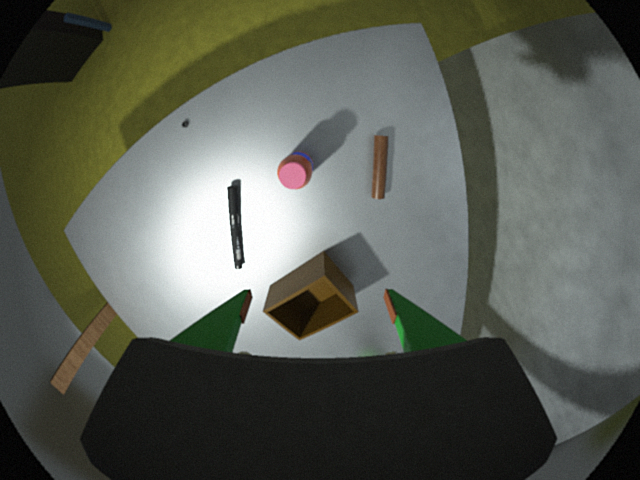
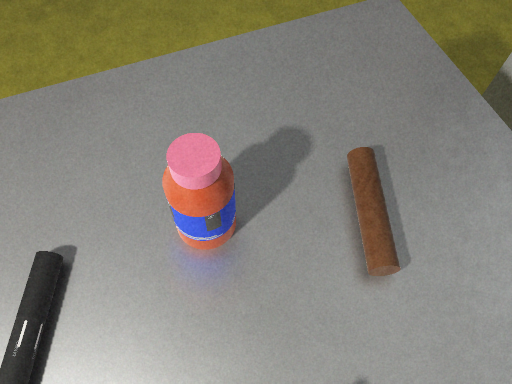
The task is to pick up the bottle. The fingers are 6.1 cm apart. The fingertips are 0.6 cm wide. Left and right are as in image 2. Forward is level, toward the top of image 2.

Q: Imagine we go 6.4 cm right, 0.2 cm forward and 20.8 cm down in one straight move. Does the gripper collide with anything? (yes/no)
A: no
